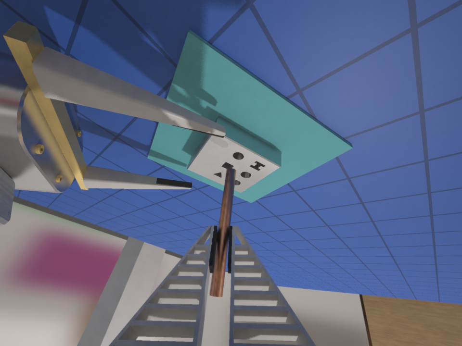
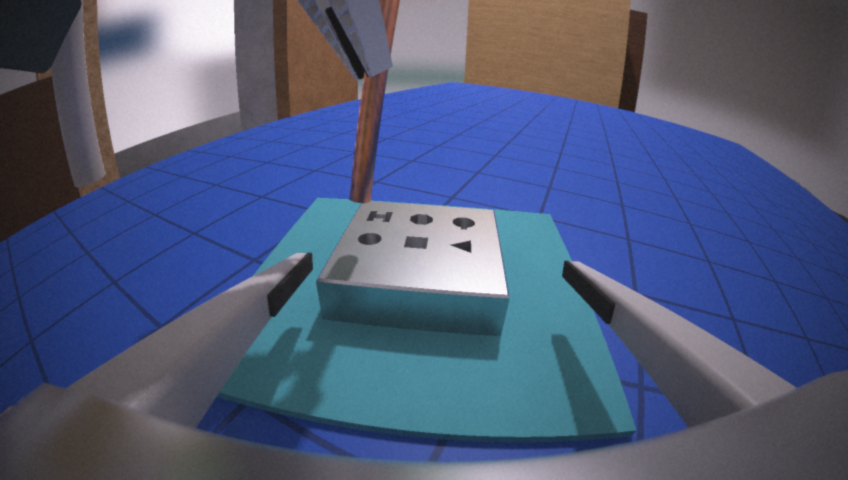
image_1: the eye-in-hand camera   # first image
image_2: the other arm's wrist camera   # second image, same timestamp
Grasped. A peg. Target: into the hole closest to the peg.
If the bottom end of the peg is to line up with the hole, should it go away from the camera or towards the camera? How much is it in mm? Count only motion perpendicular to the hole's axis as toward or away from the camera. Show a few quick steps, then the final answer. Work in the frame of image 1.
Image 1: tip at (231, 170), hole at (238, 156)
Image 2: tip at (360, 199), hole at (369, 238)
Let g be the gap along the axis, d the offset away from image 1's camera, and s the offset to the right in image 1
s ≈ -3.0 mm
In image 1 it looks 10.7 mm out along the axis: 0.76 g + 0.65 d + 0.01 s = 10.7
In image 2 it looks -2.6 mm across the axis (right is positive): 0.98 d - 0.18 s = -2.6
Solving: g = 16.9 mm, d = -3.2 mm
=> Away, 3.2 mm
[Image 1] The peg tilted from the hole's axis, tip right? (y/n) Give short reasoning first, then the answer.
Tip at (231, 170)
50 mm back along its center line: (221, 246)
If it were straight, that would be at (216, 243)
The difference has a component of 5.9 px right
At about 1.78 px/mm, that's 5.9 / 1.78 = 3.3 mm
Its rear end leans asin(3.3 / 50) = 4° that way, so its tip points left
=> No
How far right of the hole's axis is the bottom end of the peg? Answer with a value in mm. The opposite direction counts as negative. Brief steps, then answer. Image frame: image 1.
Tip at (231, 170), hole at (238, 156)
Gap along the axis ≈ 16.8 mm
Pushed straight in, it lands at (234, 152)
Its miss has a component of 4.0 px left
Scale that way ≈ 1.32 px/mm
Offset = 4.0 / 1.32 = 3.0 mm
=> -3.0
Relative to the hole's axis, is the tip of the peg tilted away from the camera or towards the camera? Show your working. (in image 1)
If it were straight, the peg would be seen about 54° from end-on
It's seen about 63° from end-on
Its rear end leans 63 - 54 = 9° away from the camera, so its tip points towards the camera
=> Towards
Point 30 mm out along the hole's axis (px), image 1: (232, 189)
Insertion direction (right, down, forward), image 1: [0.16, -0.80, 0.57]
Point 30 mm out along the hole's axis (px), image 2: (366, 157)
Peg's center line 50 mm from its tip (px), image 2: (380, 43)
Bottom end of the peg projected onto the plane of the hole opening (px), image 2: (362, 244)
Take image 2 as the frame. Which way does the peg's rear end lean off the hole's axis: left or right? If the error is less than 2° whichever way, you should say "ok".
Right
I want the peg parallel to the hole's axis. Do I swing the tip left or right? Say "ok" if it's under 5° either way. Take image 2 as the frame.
Right
